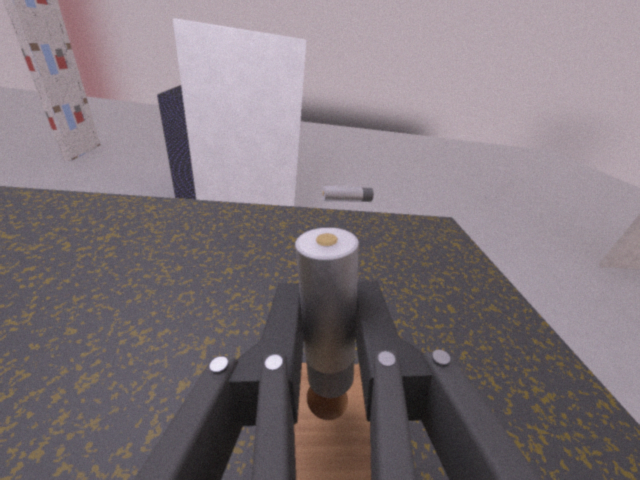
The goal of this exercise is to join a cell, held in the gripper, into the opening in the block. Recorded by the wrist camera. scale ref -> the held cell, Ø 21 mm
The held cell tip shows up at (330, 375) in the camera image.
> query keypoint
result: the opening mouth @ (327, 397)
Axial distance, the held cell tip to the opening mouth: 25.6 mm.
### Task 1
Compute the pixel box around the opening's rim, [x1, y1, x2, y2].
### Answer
[306, 377, 348, 420]
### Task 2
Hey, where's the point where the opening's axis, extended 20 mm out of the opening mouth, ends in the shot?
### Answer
(332, 375)
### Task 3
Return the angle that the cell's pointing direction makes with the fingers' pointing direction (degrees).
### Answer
90.0
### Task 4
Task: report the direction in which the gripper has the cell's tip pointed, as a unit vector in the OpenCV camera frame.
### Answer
[0.02, 0.87, 0.49]
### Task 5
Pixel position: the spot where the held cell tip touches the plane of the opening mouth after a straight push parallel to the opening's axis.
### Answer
(323, 404)
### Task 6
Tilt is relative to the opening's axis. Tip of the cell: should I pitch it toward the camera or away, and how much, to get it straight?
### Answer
Away, 2.2°
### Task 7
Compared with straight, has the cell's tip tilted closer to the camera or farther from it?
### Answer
Closer to the camera.
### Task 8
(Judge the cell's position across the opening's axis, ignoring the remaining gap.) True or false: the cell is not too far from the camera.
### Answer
True
